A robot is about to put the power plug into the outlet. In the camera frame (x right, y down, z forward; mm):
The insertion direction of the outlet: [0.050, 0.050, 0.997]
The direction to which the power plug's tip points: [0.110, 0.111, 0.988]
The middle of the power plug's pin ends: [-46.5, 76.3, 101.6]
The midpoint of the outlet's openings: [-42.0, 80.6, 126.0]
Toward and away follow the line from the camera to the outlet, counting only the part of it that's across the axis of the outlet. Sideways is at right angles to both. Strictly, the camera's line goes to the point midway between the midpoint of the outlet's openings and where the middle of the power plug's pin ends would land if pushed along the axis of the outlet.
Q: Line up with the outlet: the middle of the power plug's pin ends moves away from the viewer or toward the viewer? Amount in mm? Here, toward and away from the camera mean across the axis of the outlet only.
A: 0.7 mm away
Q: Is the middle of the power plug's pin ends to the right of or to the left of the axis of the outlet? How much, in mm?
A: 4.4 mm left
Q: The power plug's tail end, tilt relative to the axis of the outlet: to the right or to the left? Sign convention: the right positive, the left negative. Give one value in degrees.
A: -5
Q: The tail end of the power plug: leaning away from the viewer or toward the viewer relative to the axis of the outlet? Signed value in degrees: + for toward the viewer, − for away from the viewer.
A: 1
